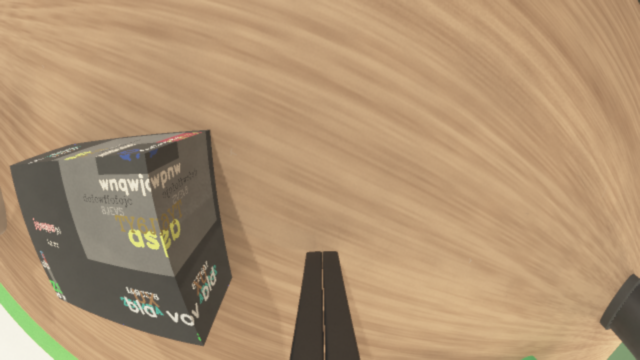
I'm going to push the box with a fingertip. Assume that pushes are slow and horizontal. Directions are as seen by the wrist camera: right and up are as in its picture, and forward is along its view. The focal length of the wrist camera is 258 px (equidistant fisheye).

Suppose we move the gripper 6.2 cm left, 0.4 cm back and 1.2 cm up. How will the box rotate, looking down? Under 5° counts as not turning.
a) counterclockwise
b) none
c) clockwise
b

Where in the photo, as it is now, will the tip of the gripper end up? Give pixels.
(182, 225)

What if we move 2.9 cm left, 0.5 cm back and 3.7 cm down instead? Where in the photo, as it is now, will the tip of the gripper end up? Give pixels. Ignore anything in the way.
(257, 332)

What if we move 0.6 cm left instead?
(308, 256)
